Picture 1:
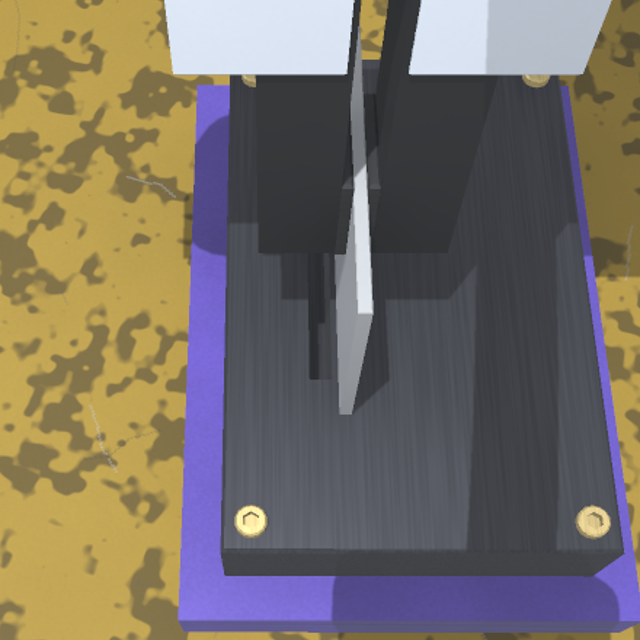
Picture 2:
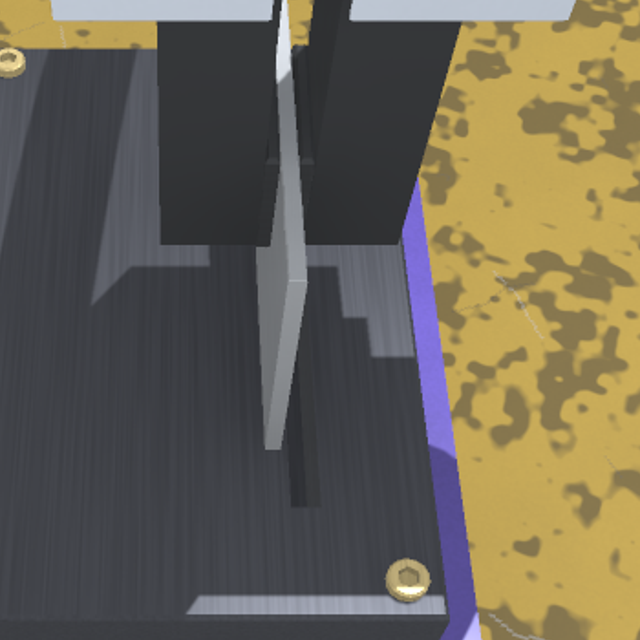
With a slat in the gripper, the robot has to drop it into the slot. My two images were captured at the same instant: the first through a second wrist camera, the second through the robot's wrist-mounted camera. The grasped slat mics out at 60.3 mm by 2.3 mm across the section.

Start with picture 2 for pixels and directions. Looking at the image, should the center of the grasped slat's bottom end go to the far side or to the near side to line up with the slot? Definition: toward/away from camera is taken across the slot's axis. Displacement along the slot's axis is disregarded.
Near side

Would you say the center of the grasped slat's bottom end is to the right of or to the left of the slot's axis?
Left

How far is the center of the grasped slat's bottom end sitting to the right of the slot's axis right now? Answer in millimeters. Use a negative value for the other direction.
-5.7
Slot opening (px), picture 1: (318, 242)
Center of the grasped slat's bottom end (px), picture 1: (341, 277)
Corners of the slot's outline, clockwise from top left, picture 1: (305, 119), (325, 119), (332, 379), (309, 379)
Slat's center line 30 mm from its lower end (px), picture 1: (355, 176)
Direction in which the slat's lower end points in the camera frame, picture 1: [0.00, 0.33, 0.94]
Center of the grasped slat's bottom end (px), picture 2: (264, 289)
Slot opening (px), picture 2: (295, 332)
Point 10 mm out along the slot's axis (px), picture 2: (302, 289)
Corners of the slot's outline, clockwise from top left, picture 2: (273, 185), (299, 185), (321, 507), (290, 507)
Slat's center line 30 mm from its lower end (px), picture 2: (281, 139)
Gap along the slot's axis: 0.1 mm
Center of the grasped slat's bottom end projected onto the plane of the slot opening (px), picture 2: (264, 290)
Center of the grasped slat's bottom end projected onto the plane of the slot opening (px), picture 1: (341, 278)

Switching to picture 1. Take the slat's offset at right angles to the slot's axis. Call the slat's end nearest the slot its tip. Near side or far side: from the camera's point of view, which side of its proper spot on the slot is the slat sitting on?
Near side

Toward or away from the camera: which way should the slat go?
Away from the camera

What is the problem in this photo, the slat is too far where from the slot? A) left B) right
B

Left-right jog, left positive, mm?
5.4 mm
